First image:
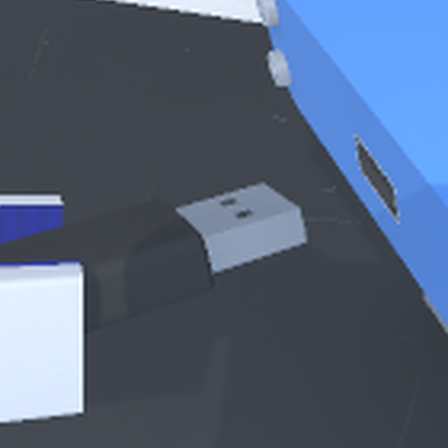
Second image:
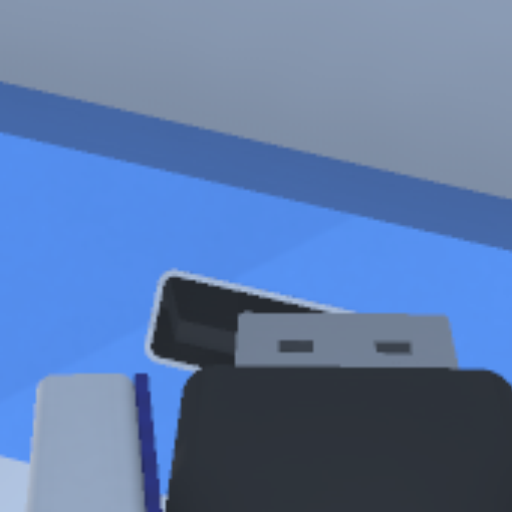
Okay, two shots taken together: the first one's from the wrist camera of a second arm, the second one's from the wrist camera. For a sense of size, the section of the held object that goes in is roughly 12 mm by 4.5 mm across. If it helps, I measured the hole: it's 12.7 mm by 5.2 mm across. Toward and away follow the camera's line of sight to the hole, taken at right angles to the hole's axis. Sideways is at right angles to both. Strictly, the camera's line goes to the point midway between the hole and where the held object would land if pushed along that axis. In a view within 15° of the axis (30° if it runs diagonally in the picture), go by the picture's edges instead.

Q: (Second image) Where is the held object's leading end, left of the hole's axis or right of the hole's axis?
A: right
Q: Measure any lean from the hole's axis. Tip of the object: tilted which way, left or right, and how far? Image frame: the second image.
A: 8° to the right
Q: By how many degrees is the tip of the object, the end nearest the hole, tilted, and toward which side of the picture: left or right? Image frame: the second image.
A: 8° to the right
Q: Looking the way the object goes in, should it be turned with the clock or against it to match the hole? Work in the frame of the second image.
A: With it
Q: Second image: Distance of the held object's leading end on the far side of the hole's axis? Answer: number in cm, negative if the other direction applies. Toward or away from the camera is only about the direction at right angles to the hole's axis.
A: -0.07
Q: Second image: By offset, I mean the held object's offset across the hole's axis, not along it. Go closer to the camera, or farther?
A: Farther.
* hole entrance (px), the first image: (376, 177)
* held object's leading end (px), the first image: (285, 211)
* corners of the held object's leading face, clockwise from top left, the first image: (264, 181), (301, 207), (308, 242), (271, 214)
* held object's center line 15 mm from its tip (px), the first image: (162, 249)
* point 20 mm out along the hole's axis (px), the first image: (211, 229)
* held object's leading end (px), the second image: (344, 350)
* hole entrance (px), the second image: (255, 337)
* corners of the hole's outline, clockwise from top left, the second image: (166, 273), (362, 320), (345, 401), (148, 354)
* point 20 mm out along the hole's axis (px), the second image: (294, 447)
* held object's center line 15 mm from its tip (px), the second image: (350, 456)
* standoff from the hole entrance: 1.08 cm
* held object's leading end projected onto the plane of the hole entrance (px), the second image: (319, 299)
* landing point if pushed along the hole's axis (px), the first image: (369, 184)
